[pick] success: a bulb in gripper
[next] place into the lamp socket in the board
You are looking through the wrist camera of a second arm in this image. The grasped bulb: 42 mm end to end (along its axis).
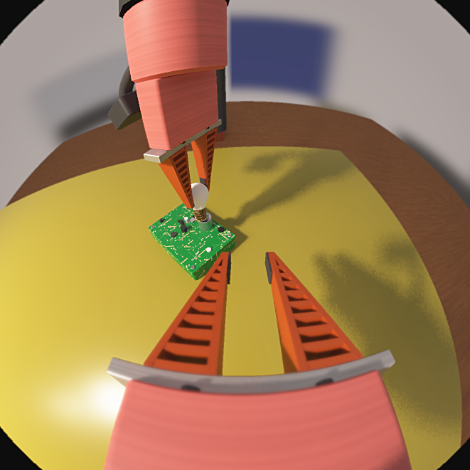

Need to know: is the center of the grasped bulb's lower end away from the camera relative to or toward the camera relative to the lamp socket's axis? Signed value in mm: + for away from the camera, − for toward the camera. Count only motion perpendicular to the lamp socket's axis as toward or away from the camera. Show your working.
Bottom at [200, 219], lamp socket at [204, 217]
Gap along the axis ≈ 11.1 mm
Pushed straight in, it lands at [202, 225]
Its miss has a component of 7.3 px toward the camera
Scale that way ≈ 0.61 px/mm
Offset = 7.3 / 0.61 = 12.0 mm
So: -12.0

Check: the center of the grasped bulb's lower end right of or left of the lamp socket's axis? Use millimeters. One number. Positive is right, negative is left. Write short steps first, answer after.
Bottom at [200, 219], lamp socket at [204, 217]
Gap along the axis ≈ 11.1 mm
Pushed straight in, it lands at [202, 225]
Its miss has a component of 3.7 px left
Scale that way ≈ 0.84 px/mm
Offset = 3.7 / 0.84 = 4.4 mm
So: -4.4

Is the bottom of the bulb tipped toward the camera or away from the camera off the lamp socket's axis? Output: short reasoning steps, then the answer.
If it were straight, the bulb would be seen about 44° from end-on
It's seen about 68° from end-on
Its rear end leans 68 - 44 = 24° away from the camera, so its bottom points toward the camera
So: Toward

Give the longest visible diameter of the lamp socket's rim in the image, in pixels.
12

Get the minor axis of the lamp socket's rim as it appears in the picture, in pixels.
9

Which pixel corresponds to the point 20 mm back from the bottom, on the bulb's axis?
[198, 202]

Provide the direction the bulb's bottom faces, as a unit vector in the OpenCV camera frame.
[0.06, 0.88, 0.47]

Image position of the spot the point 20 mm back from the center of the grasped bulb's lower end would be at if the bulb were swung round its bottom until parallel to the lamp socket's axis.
[198, 206]
